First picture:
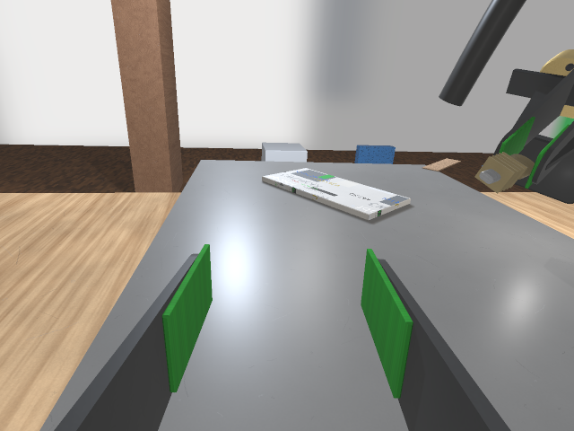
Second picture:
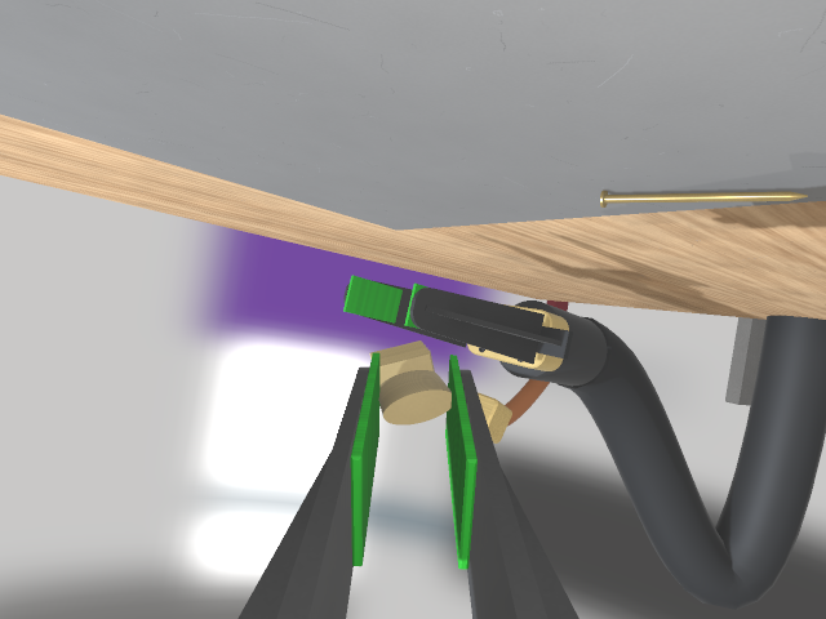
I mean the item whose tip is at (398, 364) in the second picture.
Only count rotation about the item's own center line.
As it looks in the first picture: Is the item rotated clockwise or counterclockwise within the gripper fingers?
clockwise
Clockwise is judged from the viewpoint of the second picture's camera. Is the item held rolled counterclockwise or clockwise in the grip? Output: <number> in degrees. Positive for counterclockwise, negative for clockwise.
14
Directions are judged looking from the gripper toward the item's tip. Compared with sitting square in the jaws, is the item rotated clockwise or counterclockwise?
counterclockwise
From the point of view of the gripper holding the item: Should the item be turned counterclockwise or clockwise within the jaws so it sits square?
clockwise
